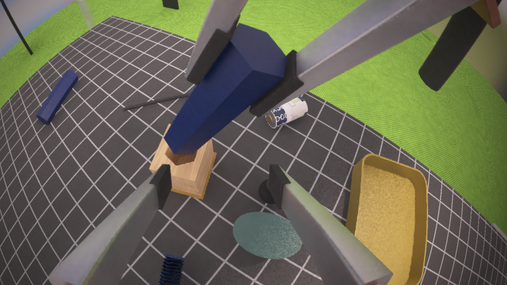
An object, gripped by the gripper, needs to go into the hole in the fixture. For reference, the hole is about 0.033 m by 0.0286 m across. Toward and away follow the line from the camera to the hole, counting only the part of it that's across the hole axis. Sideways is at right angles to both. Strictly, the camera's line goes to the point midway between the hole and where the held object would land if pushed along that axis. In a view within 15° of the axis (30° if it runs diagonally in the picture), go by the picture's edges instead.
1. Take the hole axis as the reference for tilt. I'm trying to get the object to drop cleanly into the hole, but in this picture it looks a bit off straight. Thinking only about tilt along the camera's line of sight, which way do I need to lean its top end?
Away from the camera
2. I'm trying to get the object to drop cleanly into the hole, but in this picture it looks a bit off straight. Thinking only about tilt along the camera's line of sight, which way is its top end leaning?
Toward the camera
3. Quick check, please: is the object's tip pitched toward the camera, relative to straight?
No
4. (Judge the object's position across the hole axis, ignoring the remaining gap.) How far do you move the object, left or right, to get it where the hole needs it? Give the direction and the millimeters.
3.4 mm left
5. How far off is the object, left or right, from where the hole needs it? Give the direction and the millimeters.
3.4 mm right
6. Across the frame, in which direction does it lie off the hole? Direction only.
right
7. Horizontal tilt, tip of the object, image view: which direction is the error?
Left
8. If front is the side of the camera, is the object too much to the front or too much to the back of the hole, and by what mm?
Too much to the front, 7.6 mm.
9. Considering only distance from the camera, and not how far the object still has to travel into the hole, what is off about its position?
It is too close to the camera
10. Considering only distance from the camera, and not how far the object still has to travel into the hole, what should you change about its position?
Move it farther from the camera
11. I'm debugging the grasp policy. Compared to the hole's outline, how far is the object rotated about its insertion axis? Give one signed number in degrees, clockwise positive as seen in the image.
4°
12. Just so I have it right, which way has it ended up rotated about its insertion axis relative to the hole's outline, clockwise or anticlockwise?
Clockwise
